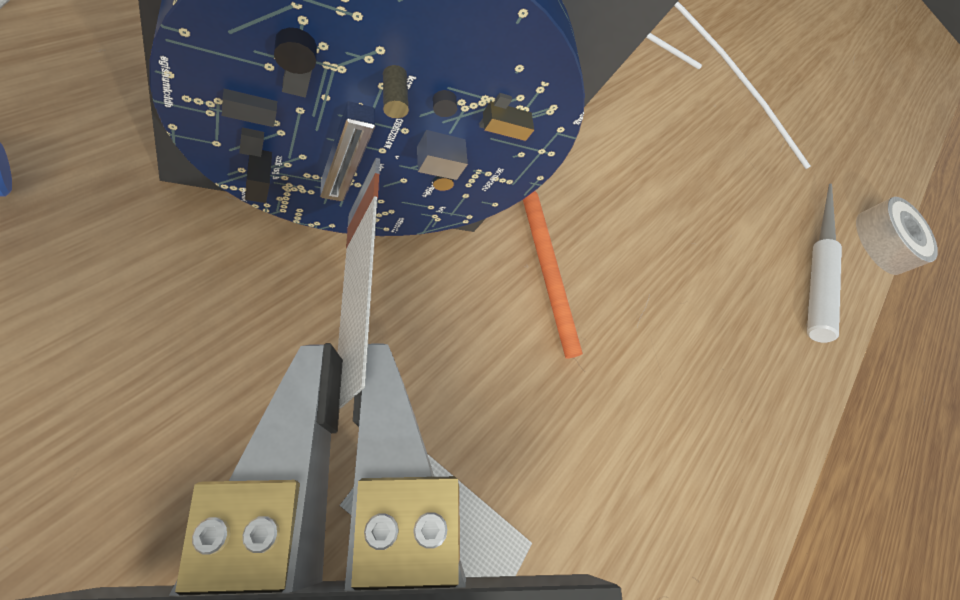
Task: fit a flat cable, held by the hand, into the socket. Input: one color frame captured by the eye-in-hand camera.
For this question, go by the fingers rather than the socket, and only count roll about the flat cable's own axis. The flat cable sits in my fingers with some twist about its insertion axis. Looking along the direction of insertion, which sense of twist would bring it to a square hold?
Counterclockwise
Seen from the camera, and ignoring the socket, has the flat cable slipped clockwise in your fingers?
Yes
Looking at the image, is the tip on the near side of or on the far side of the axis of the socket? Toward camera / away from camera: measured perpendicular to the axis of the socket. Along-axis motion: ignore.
far side
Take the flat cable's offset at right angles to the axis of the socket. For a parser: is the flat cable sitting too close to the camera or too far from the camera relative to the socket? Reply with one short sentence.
It is too far from the camera.
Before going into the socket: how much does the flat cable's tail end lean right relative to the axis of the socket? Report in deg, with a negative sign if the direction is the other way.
-4
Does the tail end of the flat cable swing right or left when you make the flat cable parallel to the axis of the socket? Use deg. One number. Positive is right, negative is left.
4
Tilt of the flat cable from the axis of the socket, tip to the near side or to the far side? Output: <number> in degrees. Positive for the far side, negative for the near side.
1
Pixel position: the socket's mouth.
(345, 166)
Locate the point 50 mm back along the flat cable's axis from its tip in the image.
(347, 397)
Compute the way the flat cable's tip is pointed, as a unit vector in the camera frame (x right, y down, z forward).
[-0.02, -0.92, 0.40]
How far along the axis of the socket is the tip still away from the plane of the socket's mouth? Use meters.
0.0009 m
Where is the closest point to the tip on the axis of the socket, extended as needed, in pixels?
(345, 169)
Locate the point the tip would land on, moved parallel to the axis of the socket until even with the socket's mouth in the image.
(363, 185)
